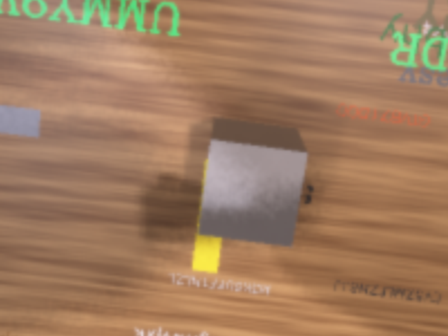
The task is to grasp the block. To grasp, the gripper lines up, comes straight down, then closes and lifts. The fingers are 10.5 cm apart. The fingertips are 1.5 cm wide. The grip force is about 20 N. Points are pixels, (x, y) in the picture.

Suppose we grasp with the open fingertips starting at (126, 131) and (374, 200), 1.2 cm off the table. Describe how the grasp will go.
It's held firmly, and lifts cleanly.
